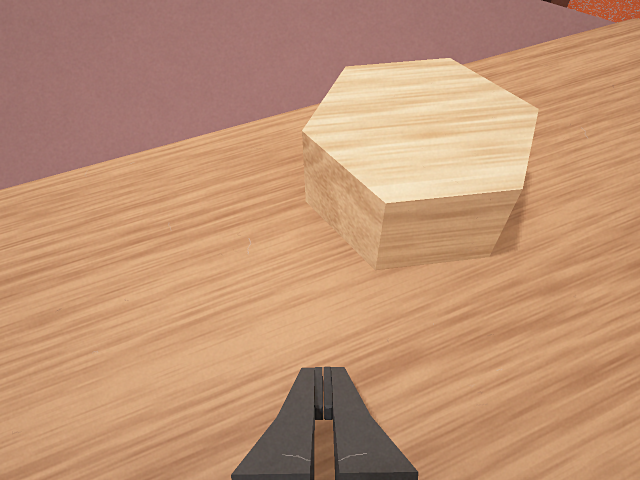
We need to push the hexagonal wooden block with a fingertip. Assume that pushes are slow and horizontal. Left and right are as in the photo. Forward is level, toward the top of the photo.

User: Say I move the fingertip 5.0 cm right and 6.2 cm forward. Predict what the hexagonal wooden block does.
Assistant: It slides, and turns counterclockwise by about 20° (seen from above).

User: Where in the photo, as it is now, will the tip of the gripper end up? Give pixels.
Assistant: (463, 203)

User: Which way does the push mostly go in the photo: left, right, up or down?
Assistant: up

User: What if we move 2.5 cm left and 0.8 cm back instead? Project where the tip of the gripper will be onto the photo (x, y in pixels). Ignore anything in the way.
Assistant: (230, 401)

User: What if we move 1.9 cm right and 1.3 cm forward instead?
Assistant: (389, 328)

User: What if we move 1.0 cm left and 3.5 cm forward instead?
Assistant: (292, 265)
